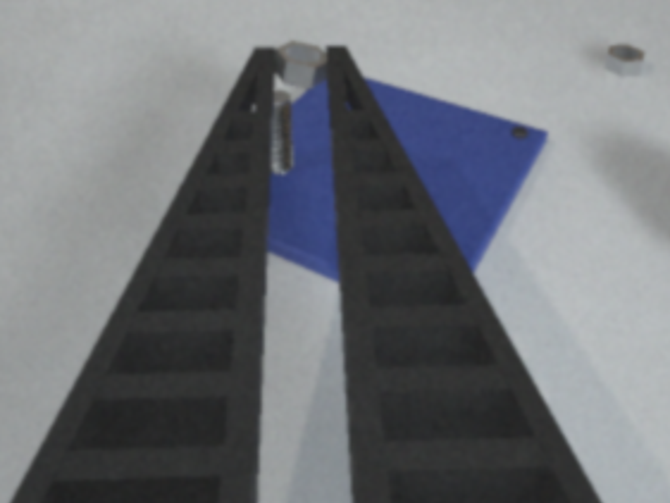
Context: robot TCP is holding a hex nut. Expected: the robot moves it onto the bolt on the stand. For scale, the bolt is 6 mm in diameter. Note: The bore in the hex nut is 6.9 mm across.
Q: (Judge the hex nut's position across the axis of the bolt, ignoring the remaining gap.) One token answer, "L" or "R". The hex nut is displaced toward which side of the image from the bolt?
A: R
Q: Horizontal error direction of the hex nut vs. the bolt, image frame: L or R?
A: R
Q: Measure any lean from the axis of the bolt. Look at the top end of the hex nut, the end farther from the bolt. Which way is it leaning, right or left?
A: Right
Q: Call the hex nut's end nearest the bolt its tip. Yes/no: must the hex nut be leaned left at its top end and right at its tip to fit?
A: yes
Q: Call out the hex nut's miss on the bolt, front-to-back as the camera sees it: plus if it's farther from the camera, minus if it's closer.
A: -9 mm
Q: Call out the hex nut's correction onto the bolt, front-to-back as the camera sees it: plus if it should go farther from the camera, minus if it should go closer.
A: +9 mm
